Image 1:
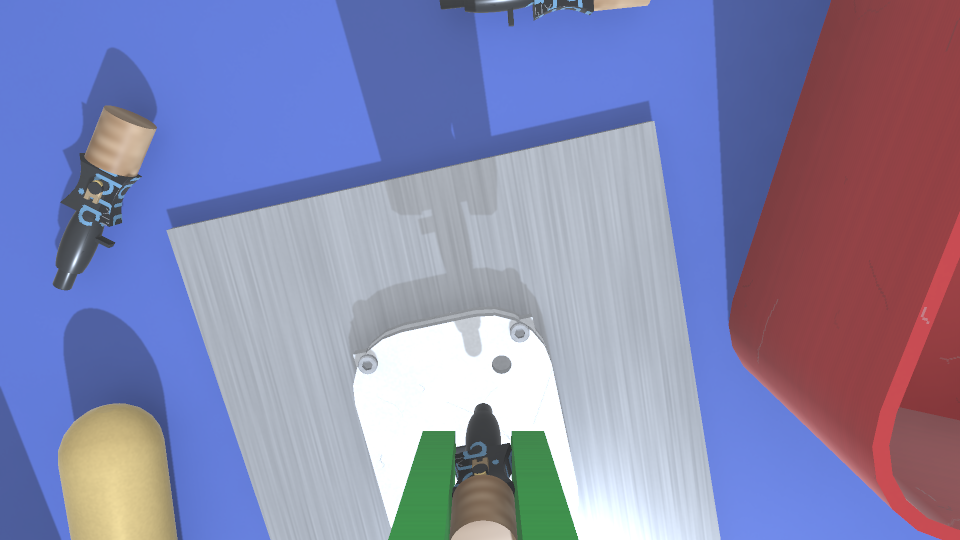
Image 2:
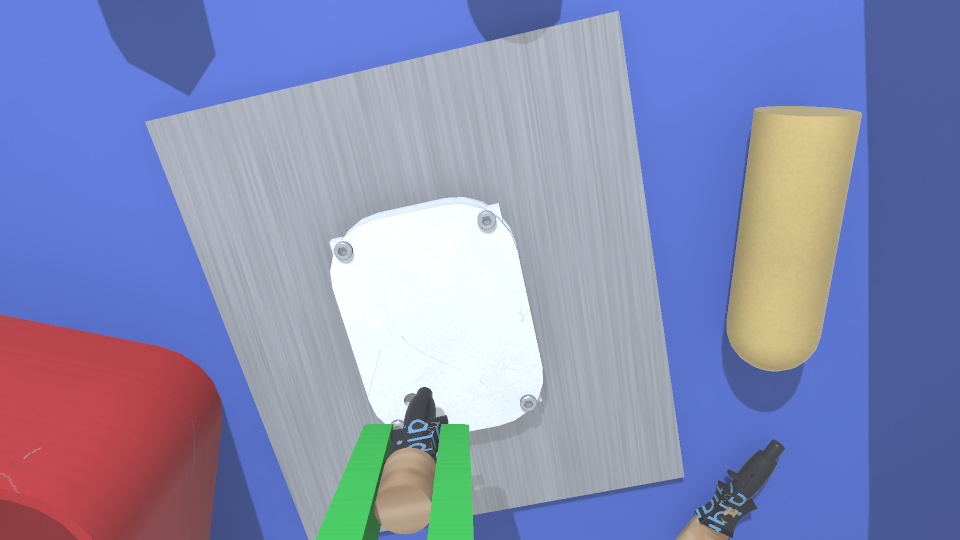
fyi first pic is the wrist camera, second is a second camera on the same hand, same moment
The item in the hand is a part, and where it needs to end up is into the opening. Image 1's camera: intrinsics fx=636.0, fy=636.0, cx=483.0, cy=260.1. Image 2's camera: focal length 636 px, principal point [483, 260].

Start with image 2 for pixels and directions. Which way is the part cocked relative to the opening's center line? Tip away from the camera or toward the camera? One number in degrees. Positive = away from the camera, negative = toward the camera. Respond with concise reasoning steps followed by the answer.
If it were straight, the part would be seen about 32° from end-on
It's seen about 29° from end-on
Its tail end leans 32 - 29 = 3° toward the camera, so its tip points away from the camera
Final answer: +3
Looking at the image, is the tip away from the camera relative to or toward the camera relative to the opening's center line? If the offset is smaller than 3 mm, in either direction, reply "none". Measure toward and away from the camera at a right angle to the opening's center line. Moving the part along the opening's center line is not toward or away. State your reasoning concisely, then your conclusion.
Image 2: tip at [424, 393], opening at [412, 400]
Image 1: tip at [483, 410], opening at [501, 364]
Let g be the gap along the axis, d the offset away from image 2's camera, and s the offset to the right in image 2
s ≈ 2.7 mm
In image 2 it looks -2.1 mm out along the axis: 0.53 g + 0.85 d - 0.01 s = -2.1
In image 1 it looks 9.5 mm out along the axis: 0.38 g - 0.89 d - 0.24 s = 9.5
Solving: g = 8.5 mm, d = -7.8 mm
Final answer: Toward
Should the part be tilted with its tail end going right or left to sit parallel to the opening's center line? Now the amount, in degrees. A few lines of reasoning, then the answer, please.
Tip at [424, 393]
30 mm back along its center line: [411, 468]
If it were straight, that would be at [411, 473]
The difference has a component of 1.5 px left
At about 5.06 px/mm, that's 1.5 / 5.06 = 0.3 mm
Its tail end leans asin(0.3 / 30) = 1° that way, so its tip points right
Final answer: Right, 1°
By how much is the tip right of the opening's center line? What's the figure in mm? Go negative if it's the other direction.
+2.7
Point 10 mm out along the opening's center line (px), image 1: [502, 382]
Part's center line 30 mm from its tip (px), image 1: [483, 498]
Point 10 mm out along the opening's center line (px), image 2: [408, 422]
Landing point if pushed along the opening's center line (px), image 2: [427, 376]
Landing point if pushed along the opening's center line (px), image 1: [483, 394]
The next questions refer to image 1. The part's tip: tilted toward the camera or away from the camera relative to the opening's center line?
Toward
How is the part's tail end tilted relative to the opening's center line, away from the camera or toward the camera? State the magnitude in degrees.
Away, 3°
